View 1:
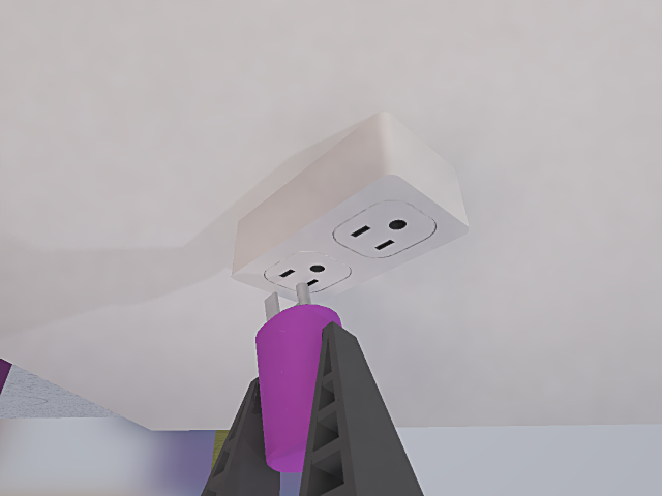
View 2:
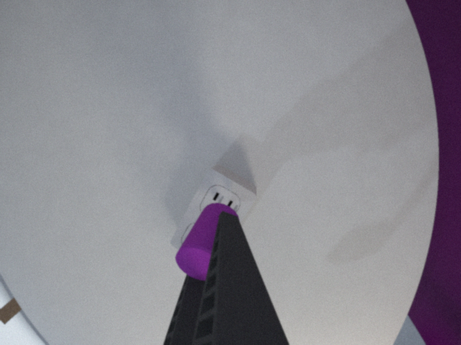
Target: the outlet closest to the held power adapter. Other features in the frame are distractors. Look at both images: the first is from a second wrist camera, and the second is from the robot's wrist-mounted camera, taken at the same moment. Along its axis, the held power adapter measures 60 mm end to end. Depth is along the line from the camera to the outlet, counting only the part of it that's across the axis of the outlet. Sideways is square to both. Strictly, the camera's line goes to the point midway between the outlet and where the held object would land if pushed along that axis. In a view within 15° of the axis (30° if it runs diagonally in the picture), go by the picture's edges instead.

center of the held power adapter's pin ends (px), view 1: (291, 293)
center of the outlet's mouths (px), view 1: (307, 273)
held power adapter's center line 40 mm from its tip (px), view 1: (308, 389)
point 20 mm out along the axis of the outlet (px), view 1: (306, 320)
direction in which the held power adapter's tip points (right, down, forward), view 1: [-0.20, -0.71, 0.68]
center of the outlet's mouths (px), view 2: (219, 205)
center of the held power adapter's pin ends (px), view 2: (225, 207)
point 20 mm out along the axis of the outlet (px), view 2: (215, 215)
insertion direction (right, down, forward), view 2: [0.12, -0.22, 0.97]
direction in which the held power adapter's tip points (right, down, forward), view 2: [0.24, -0.44, 0.86]
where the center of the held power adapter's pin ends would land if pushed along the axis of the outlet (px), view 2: (226, 203)
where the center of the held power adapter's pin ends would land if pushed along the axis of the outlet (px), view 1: (292, 274)

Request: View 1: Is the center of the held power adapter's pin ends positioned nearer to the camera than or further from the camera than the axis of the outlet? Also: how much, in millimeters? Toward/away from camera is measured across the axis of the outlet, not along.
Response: further, 0.9 mm

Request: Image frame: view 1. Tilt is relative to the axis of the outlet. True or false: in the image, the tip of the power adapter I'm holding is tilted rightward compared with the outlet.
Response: False

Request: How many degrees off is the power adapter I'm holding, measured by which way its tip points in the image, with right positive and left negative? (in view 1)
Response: -10°

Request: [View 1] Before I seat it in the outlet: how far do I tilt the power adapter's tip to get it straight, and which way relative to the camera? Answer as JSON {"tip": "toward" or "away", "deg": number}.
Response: {"tip": "toward", "deg": 13}

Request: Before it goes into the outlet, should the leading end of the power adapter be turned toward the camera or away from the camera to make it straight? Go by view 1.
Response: toward

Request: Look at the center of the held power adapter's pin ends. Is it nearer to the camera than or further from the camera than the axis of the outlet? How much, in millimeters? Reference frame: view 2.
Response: nearer, 4.0 mm

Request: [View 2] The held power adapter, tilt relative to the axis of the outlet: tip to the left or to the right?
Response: right
